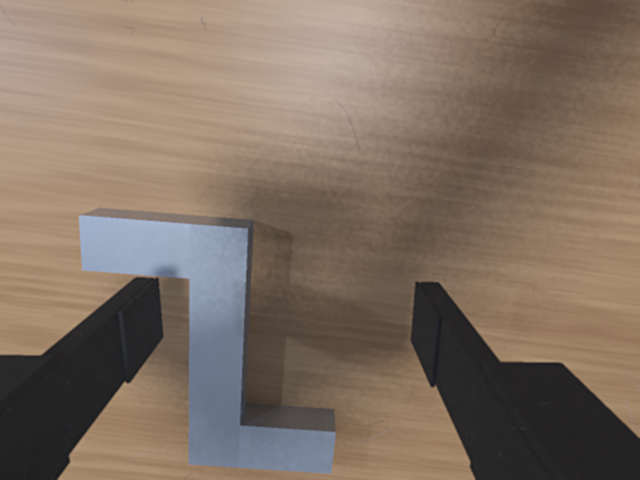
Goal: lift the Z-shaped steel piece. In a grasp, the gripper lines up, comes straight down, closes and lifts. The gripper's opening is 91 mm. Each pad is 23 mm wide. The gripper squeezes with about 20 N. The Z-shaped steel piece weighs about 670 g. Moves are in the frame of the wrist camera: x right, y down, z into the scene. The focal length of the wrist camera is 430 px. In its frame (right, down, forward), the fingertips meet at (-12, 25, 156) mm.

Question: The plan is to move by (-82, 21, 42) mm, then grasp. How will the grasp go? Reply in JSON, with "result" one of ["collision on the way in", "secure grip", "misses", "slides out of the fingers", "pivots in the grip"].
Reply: {"result": "collision on the way in"}

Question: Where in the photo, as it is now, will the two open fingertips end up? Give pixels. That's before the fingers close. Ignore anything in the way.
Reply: (16, 339) and (214, 342)

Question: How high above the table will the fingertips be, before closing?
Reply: 10 mm

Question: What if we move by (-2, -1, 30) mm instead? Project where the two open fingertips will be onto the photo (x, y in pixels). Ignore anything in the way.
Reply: (181, 293) and (392, 296)

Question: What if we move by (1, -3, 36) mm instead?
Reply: (192, 289) and (396, 292)
